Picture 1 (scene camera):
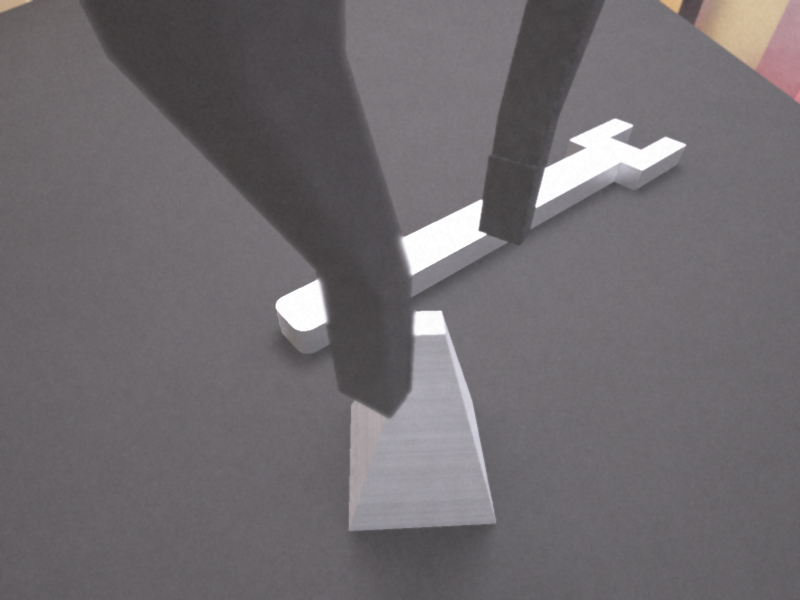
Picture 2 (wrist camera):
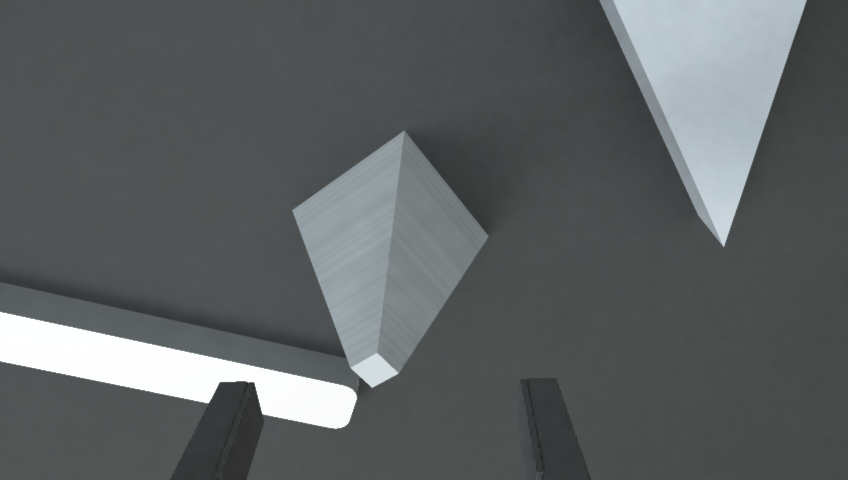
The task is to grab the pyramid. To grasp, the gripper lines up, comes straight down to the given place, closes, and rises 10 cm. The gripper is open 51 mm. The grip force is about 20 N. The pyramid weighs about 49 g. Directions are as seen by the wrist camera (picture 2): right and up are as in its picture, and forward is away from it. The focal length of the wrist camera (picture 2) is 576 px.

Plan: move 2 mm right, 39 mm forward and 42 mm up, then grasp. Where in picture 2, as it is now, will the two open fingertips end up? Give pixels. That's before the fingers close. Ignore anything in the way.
[310, 201] and [503, 198]

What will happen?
It slips out as the fingers close.
